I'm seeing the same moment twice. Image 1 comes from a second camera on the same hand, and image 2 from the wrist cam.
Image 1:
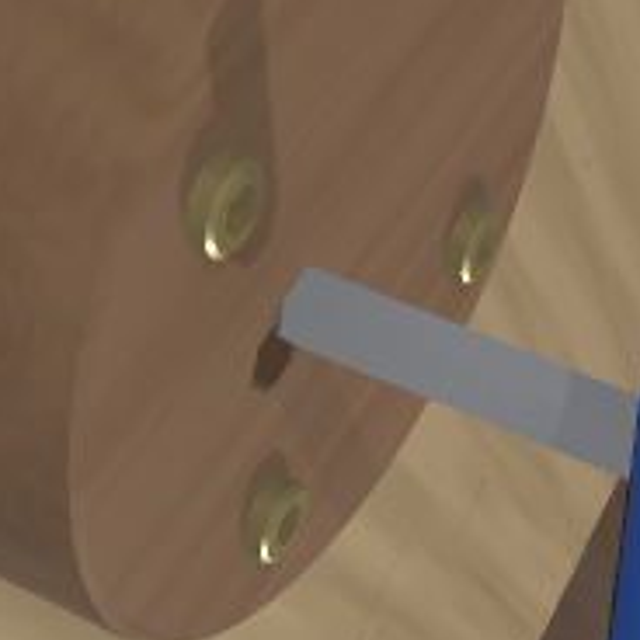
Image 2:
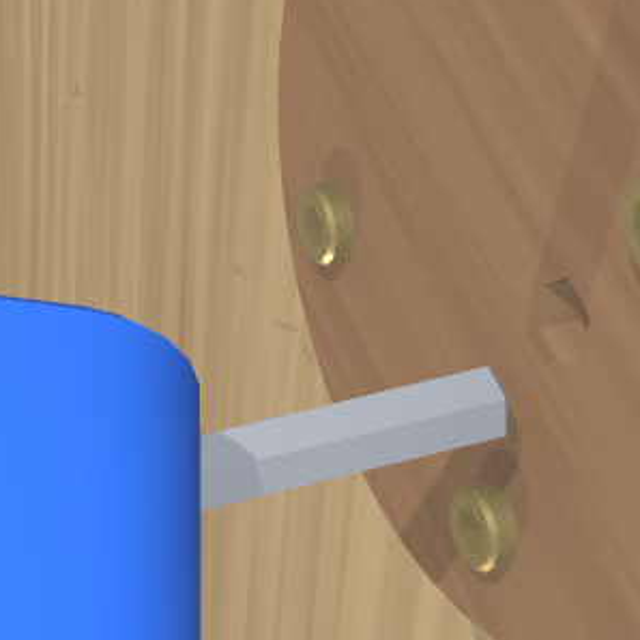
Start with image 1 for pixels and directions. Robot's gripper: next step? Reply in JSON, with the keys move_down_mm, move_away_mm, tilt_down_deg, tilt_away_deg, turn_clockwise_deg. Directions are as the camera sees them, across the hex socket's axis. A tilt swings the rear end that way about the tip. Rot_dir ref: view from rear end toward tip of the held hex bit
{"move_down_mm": 2.8, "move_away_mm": 5.2, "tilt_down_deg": 2, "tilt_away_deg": 3, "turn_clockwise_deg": 0}
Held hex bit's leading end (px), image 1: (297, 303)
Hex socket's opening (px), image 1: (275, 353)
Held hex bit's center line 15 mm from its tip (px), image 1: (559, 408)
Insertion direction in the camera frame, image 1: [-0.88, -0.39, 0.26]
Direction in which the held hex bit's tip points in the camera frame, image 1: [-0.88, -0.36, 0.31]
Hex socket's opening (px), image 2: (564, 322)
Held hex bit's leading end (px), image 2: (492, 401)
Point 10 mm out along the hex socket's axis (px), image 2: (382, 359)
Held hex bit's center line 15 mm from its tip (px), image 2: (225, 466)
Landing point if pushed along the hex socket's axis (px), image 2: (528, 393)
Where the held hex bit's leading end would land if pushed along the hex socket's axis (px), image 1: (261, 287)
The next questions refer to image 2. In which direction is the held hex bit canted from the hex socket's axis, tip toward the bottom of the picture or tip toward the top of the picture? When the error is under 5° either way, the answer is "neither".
neither
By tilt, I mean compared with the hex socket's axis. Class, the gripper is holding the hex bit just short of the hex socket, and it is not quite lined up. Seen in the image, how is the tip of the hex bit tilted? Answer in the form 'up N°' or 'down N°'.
up 2°
